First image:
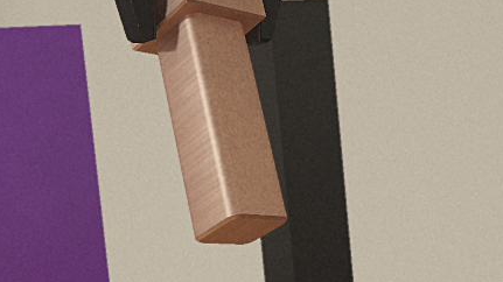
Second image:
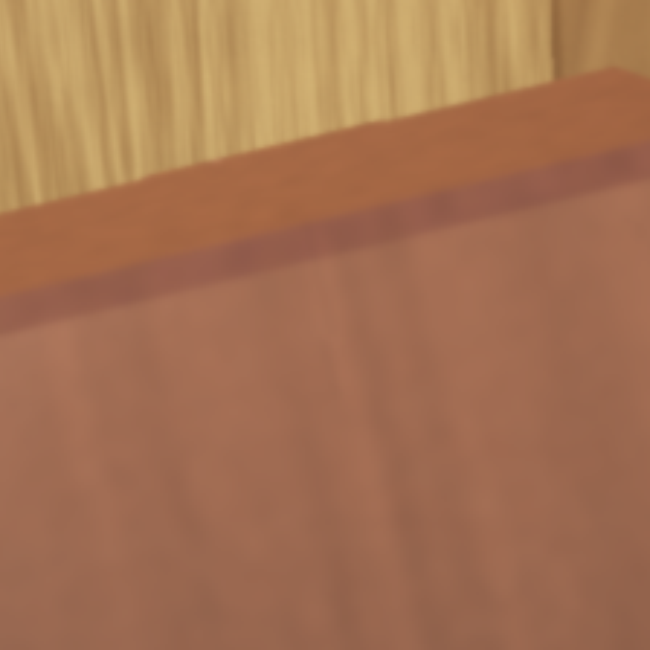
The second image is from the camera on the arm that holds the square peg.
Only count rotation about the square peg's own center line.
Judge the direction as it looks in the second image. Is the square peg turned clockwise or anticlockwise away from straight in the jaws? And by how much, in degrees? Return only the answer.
14 degrees anticlockwise
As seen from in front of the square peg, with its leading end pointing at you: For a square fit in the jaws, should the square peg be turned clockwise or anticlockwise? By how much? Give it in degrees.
14 degrees anticlockwise
